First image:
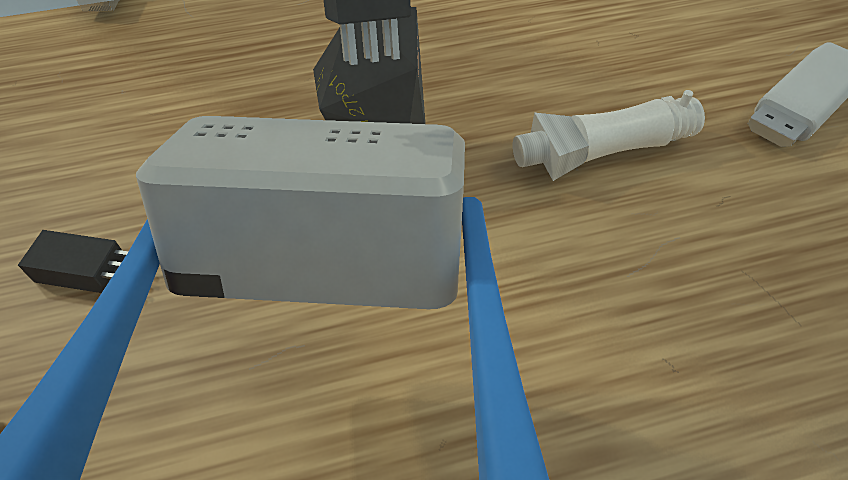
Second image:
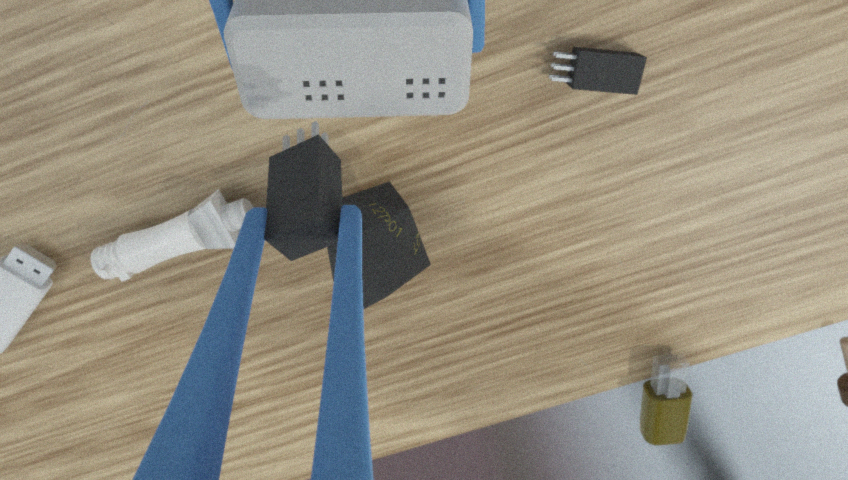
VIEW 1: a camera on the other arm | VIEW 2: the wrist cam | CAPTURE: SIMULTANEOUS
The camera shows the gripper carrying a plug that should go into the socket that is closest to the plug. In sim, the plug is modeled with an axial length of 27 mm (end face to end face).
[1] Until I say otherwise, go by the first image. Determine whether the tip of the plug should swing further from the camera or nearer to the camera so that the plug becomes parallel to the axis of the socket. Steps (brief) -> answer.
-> If it were straight, the plug would be seen about 74° from end-on
It's seen about 80° from end-on
Its back end leans 80 - 74 = 6° further from the camera, so its tip points nearer to the camera
So: Further

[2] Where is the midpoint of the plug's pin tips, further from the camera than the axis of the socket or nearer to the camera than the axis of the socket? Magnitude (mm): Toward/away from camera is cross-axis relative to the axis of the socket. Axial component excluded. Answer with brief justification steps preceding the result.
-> The first image: tip at (371, 59), socket at (353, 135)
The second image: tip at (305, 135), socket at (323, 91)
Let g be the gap along the axis, d the offset away from the first image's camera, and s the offset to the right in the first image
s ≈ 3.4 mm
In the first image it looks 12.0 mm out along the axis: 0.92 g + 0.38 d - 0.01 s = 12.0
In the second image it looks 9.5 mm out along the axis: 0.56 g + 0.76 d + 0.32 s = 9.5
Solving: g = 12.2 mm, d = 2.1 mm
So: Further, 2.1 mm

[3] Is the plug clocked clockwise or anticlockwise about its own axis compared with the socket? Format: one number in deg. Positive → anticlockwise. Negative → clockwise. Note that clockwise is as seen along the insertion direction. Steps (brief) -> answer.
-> Across its tip, its midline runs from (347, 62) to (395, 56)
Matched to the socket, that would run from (346, 60) to (396, 58)
So it's rolled about 26° anticlockwise
So: 26

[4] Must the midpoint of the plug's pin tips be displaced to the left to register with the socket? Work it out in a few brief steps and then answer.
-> Tip at (371, 59), socket at (353, 135)
Gap along the axis ≈ 12.2 mm
Pushed straight in, it lands at (373, 130)
Its miss has a component of 20.3 px to the right
Scale that way ≈ 5.9 px/mm
Offset = 20.3 / 5.9 = 3.4 mm
So: Yes

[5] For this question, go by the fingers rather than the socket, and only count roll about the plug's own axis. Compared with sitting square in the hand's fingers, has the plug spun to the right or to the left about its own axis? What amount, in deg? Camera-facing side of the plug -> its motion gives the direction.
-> Right, 26°

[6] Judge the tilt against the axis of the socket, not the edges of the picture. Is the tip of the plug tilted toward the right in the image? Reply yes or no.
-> yes

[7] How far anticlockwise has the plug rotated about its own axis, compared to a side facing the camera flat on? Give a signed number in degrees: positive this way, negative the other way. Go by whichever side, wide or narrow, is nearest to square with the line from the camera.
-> 17
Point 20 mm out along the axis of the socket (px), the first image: (347, 11)
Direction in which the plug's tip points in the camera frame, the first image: [0.05, 0.89, 0.46]
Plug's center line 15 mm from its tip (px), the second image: (305, 189)
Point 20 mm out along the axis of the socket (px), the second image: (315, 150)
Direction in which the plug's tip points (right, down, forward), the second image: [-0.11, -0.79, 0.60]
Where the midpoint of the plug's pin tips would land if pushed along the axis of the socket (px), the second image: (310, 101)

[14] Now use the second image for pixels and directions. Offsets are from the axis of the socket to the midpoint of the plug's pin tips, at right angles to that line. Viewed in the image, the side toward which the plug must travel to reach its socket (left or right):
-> Right

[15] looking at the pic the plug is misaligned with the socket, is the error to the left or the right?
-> to the left

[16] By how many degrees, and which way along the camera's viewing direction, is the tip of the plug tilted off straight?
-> 4° toward the camera

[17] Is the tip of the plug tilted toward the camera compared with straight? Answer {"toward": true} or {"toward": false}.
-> {"toward": true}
